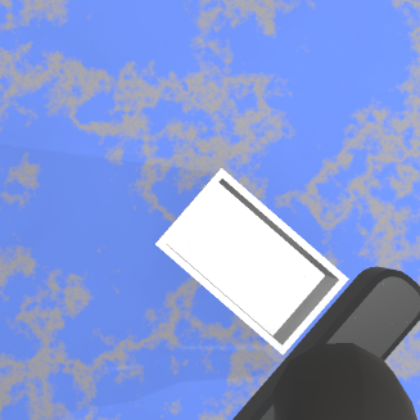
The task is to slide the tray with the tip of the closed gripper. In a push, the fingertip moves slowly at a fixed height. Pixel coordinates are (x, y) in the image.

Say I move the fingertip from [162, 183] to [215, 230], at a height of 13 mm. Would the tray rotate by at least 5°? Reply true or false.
false
